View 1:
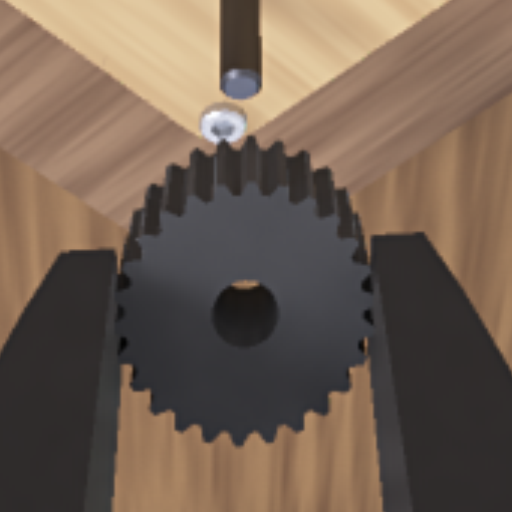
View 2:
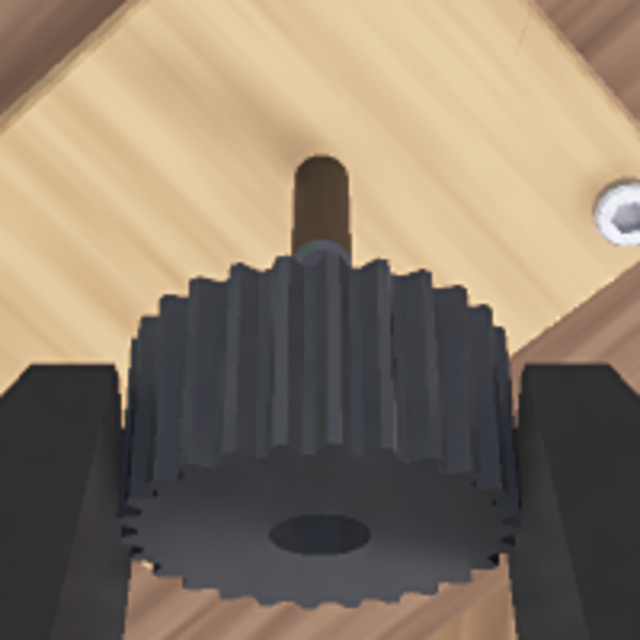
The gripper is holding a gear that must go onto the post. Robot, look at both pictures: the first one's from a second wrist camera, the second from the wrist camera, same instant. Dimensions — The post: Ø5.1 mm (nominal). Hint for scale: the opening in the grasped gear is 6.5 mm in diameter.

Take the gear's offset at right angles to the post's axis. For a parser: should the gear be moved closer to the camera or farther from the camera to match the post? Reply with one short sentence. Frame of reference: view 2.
It should be moved farther from the camera.
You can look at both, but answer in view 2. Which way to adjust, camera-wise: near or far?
Far.
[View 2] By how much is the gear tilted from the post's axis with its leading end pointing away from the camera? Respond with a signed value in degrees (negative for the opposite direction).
-30
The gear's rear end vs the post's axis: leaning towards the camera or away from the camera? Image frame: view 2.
away
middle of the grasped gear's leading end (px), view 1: (244,257)
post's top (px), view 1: (241,88)
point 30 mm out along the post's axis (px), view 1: (244,319)
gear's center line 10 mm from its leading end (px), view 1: (245,300)
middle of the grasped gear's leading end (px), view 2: (319,358)
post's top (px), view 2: (321,271)
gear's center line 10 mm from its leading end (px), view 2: (320,492)
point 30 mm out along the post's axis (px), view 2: (322,486)
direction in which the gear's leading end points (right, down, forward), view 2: [0.00, -0.82, 0.57]
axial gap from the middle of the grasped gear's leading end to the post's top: 20 mm
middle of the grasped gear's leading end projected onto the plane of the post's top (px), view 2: (319,231)
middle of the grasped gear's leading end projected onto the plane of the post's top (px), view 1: (242,109)
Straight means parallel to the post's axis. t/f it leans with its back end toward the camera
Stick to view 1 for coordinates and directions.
true
